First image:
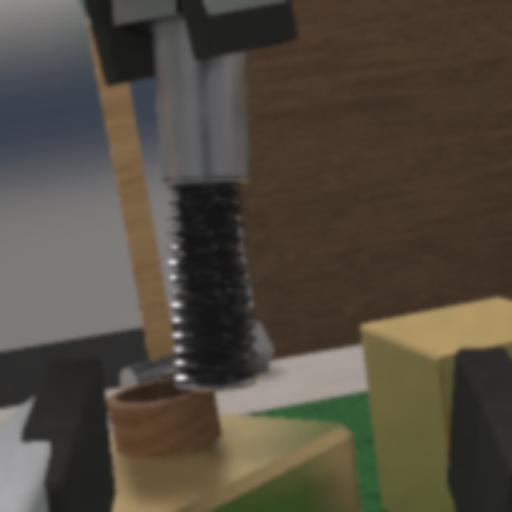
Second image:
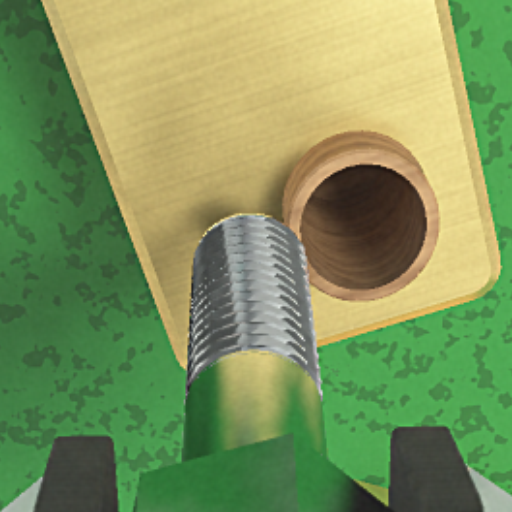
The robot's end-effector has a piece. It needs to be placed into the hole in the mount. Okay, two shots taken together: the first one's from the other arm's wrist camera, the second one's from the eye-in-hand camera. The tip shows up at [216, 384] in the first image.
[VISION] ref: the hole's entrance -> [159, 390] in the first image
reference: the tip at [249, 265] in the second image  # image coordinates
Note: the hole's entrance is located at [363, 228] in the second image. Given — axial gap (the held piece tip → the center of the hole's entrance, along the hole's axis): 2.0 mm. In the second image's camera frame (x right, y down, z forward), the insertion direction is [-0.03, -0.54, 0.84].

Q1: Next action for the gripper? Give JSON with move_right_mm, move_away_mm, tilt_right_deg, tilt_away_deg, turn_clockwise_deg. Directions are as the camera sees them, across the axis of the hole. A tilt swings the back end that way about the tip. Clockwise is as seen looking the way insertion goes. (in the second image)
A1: {"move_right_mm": 16.0, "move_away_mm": -1.0, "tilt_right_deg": 2, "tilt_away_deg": -7, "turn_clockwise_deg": 0}
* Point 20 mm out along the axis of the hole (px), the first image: [141, 287]
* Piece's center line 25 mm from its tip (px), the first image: [209, 245]
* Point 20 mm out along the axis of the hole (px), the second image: [380, 280]
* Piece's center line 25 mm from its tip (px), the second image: [252, 360]
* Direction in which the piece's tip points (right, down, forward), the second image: [-0.02, -0.64, 0.77]
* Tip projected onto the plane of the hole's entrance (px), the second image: [249, 260]
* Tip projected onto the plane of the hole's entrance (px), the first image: [218, 394]
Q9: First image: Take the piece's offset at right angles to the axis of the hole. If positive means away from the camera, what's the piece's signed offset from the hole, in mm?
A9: -12.0 mm
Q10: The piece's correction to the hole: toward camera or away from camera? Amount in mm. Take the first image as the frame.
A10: Away from camera, 12.0 mm.
